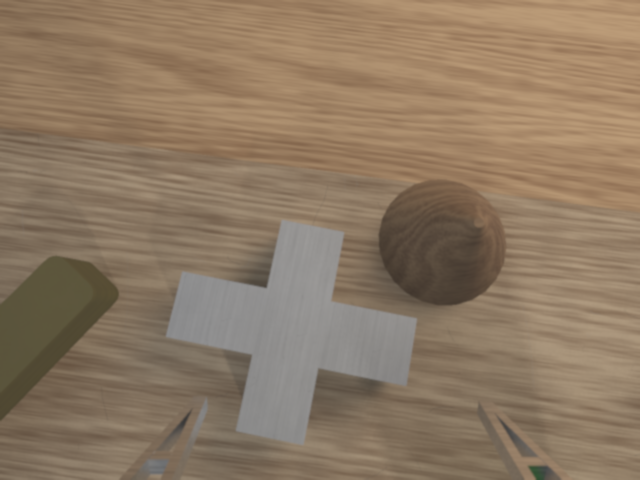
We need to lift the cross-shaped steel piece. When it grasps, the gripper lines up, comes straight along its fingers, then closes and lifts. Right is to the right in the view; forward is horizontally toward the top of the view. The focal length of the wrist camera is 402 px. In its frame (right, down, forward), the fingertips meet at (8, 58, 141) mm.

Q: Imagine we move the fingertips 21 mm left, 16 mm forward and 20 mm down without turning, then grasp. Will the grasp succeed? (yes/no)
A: no
